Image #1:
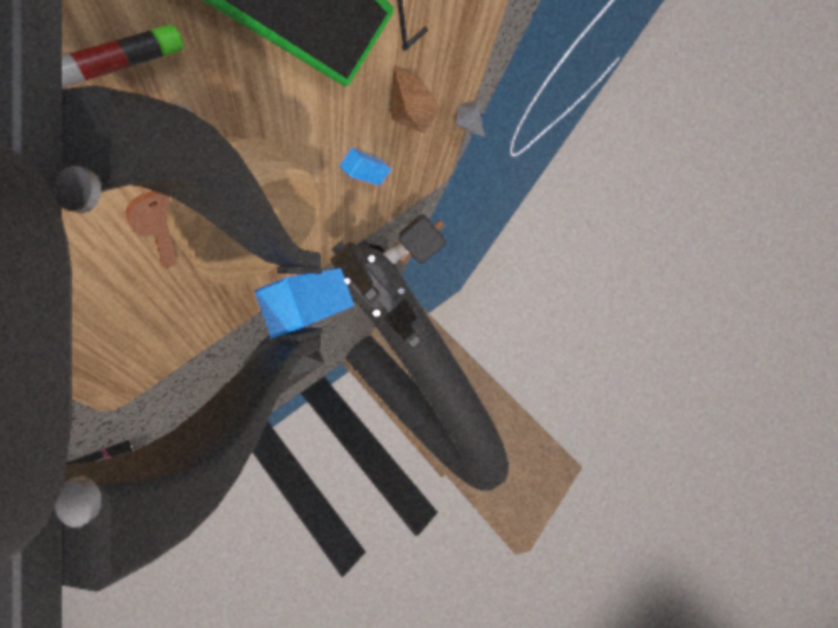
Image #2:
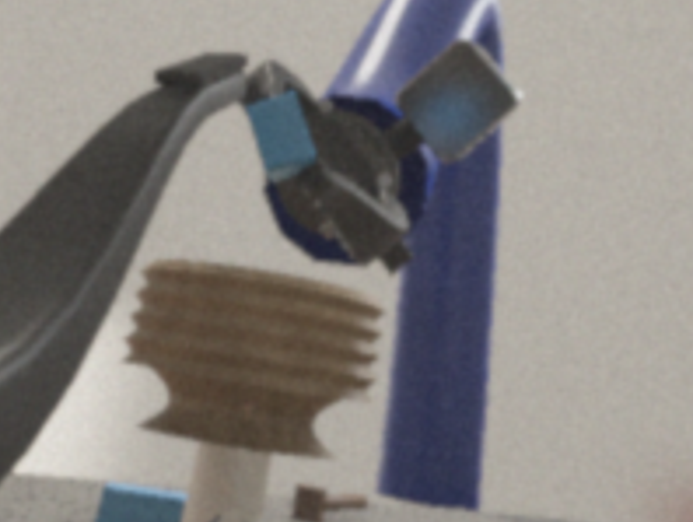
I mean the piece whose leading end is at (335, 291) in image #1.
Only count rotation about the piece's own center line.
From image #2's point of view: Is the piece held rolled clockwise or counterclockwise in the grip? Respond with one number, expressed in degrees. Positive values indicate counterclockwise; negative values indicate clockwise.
-19
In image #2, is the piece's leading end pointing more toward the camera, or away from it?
toward
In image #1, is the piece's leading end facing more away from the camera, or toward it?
away
